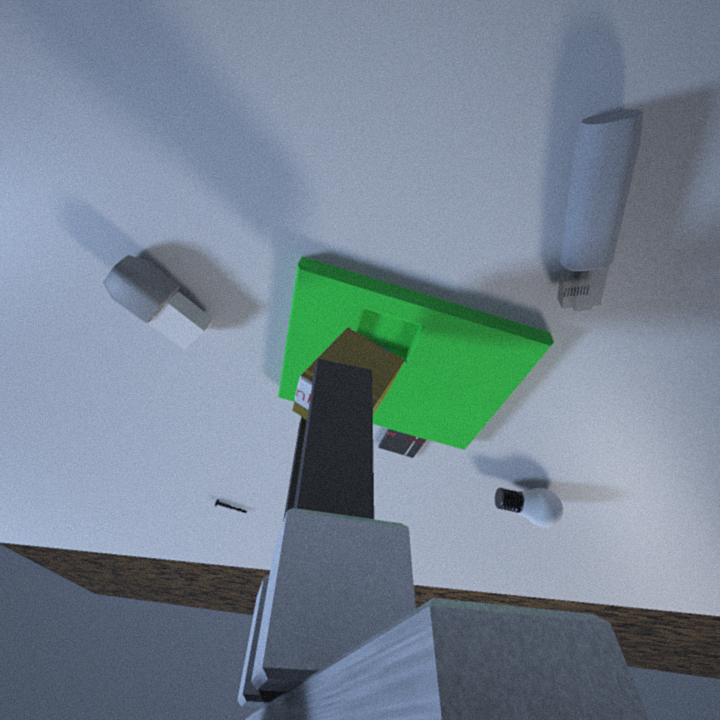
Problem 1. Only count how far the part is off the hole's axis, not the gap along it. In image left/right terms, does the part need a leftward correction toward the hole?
No
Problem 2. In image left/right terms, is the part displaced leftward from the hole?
Yes
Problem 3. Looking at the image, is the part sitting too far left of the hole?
Yes
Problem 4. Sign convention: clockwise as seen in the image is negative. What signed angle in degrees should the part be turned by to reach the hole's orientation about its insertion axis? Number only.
2
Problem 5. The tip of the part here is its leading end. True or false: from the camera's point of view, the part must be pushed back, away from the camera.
True
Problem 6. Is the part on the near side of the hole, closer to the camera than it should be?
Yes
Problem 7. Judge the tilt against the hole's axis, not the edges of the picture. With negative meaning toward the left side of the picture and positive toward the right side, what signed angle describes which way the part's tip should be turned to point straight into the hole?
-19°
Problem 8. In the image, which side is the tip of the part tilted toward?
Right
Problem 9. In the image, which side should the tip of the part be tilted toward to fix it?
Left
